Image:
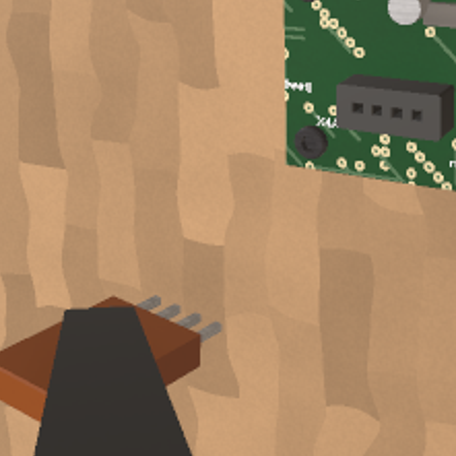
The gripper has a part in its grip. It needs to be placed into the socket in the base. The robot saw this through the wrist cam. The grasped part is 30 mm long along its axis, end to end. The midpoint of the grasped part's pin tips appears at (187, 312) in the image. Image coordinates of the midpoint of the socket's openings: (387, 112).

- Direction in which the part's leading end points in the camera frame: [0.67, -0.17, 0.72]
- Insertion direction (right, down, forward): [0.53, -0.20, 0.82]
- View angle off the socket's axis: 26°
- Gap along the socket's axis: 61 mm
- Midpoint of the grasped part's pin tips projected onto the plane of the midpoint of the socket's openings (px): (358, 174)
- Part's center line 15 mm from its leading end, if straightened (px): (128, 360)
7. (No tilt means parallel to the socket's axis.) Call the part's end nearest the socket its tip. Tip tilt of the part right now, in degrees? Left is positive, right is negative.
-10°
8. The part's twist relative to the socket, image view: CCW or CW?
CW
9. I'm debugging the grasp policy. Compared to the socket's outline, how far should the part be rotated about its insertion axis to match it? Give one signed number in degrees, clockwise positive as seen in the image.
-4°
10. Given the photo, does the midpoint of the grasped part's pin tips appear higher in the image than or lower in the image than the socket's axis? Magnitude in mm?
Lower, 12 mm
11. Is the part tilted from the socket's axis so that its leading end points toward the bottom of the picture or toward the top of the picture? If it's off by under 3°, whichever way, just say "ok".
ok
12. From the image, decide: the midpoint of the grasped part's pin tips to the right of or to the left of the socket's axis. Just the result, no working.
Left
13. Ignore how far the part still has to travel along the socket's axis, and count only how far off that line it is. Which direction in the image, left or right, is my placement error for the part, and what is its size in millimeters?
Left, 5 mm
